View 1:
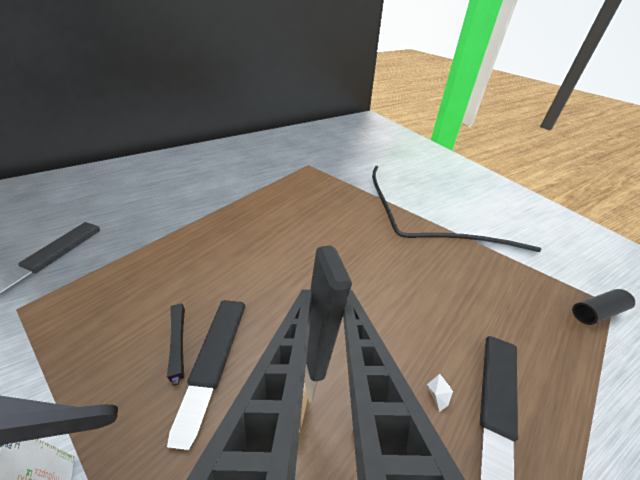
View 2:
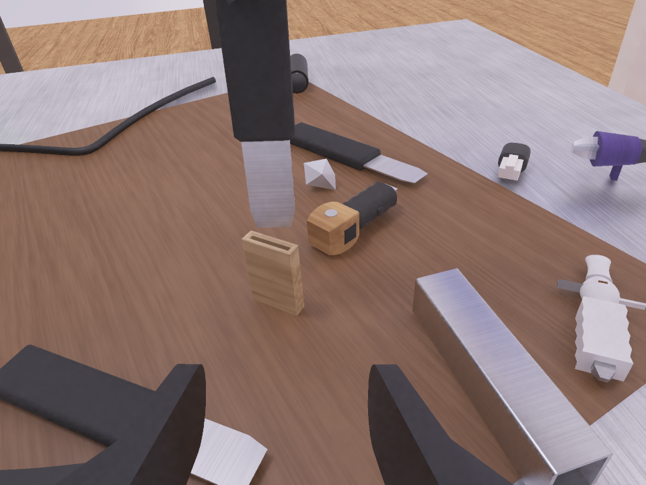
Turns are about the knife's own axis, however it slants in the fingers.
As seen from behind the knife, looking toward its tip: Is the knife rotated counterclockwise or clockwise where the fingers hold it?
counterclockwise
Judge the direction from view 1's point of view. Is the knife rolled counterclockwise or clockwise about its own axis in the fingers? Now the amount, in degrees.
counterclockwise, 18 degrees
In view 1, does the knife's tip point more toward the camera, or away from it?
away
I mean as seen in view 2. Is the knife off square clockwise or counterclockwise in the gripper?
counterclockwise
